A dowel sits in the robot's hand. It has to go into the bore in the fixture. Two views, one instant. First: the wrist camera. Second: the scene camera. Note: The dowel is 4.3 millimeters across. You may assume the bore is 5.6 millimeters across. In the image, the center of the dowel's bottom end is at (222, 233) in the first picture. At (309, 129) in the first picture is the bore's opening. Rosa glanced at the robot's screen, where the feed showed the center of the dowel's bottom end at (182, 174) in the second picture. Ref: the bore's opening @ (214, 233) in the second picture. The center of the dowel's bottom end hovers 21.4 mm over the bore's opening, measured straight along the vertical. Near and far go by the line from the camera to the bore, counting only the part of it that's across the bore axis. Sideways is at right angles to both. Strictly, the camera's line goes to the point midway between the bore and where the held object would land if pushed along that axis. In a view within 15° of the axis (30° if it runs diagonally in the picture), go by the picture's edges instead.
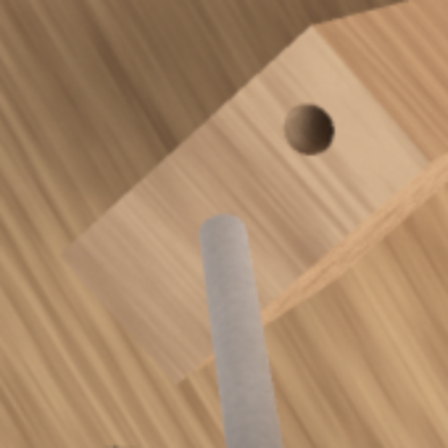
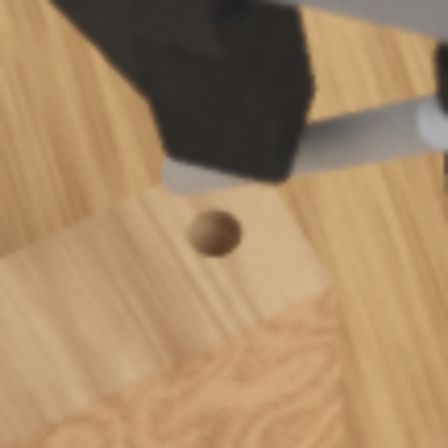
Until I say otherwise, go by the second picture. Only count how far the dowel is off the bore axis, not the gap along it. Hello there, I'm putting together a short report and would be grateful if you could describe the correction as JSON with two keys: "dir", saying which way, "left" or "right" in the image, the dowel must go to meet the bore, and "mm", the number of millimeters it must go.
{"dir": "right", "mm": 2.4}
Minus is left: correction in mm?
2.4 mm
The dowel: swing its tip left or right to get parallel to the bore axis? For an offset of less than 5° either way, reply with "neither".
right
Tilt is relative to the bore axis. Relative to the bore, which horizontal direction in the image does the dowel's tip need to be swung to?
Right
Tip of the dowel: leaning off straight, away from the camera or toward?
Away
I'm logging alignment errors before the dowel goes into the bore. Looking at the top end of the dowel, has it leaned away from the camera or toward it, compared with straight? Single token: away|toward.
toward
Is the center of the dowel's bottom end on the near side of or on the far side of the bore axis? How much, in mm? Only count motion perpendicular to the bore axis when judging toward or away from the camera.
near side, 6.1 mm
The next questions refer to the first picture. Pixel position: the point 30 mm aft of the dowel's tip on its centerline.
(252, 435)
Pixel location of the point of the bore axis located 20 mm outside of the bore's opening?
(228, 162)
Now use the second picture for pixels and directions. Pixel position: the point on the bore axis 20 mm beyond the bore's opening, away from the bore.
(202, 124)
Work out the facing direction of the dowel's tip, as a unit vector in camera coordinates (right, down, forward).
[-0.39, -0.08, 0.92]
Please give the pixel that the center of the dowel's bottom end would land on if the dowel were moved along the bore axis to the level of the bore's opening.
(197, 288)
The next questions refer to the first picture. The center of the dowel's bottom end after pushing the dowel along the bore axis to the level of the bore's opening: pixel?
(309, 189)
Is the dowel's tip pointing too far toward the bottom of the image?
No
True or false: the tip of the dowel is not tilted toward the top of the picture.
False
